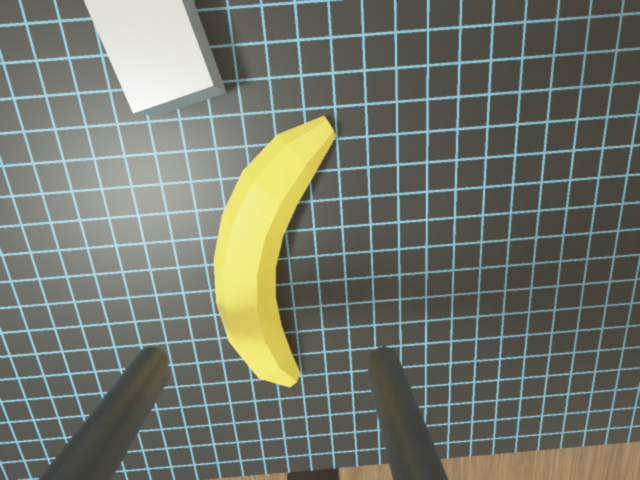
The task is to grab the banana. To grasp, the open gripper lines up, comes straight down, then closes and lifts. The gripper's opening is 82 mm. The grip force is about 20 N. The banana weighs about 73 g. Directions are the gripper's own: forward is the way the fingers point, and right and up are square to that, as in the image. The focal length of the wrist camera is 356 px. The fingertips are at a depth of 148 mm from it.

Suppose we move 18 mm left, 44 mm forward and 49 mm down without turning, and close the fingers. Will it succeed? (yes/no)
no

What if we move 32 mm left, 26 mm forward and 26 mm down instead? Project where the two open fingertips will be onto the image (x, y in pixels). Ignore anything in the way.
(127, 378) and (292, 378)

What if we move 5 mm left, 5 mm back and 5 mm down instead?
(153, 383) and (356, 381)

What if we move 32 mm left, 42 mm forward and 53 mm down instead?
(149, 402) and (296, 400)

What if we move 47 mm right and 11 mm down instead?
(284, 387) and (474, 386)

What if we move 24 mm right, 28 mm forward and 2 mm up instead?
(239, 326) and (406, 326)

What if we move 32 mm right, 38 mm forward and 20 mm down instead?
(260, 354) and (413, 354)

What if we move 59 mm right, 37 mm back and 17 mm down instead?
(314, 479) and (555, 475)

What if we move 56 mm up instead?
(154, 233) and (375, 235)
